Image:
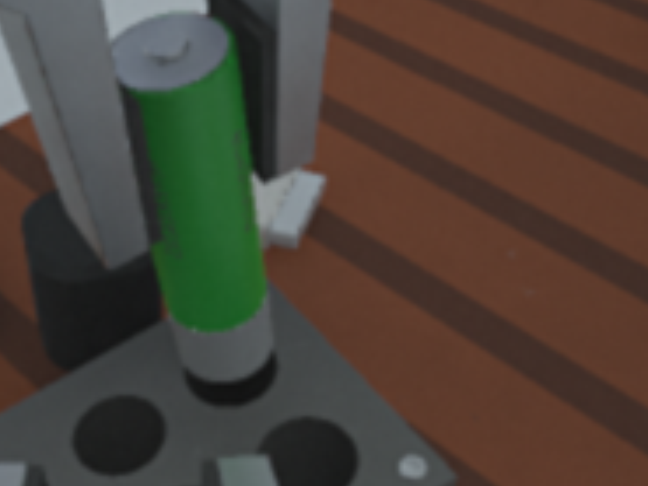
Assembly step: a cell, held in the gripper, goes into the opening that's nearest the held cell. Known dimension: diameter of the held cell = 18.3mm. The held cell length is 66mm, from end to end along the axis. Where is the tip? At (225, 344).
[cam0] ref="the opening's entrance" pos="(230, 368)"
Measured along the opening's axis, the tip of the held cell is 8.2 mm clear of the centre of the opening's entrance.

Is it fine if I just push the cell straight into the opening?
Yes. It's lined up and straight, so push it straight in.
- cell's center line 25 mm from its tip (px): (208, 255)
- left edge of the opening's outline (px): (184, 377)
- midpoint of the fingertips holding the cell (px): (190, 184)
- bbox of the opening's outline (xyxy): [184, 332, 277, 408]
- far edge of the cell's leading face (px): (219, 308)
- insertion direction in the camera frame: [0.17, 0.55, 0.82]
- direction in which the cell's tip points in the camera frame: [0.18, 0.55, 0.82]
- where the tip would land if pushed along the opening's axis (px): (230, 369)
